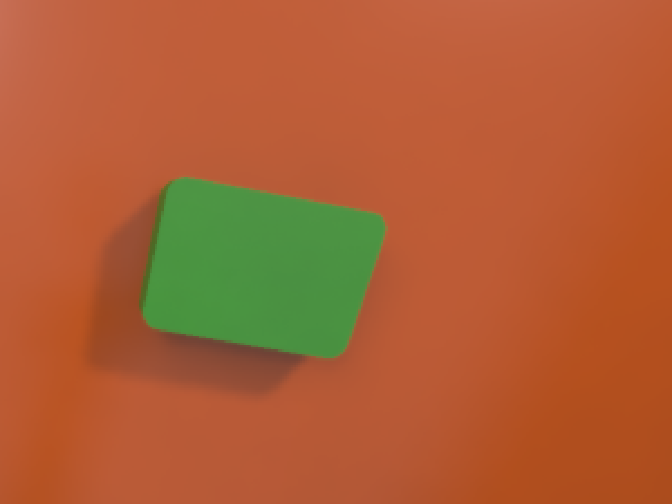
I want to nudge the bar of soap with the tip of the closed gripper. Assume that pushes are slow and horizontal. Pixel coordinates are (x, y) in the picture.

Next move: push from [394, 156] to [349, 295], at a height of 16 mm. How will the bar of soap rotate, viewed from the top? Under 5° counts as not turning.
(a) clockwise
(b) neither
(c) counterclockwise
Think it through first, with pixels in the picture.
In the picture, it goes mostly down.
The center of mass is at [253, 270].
The push's line passes right of the center of mass.
Pushing down, right of the center of mass, turns it clockwise.
Answer: a
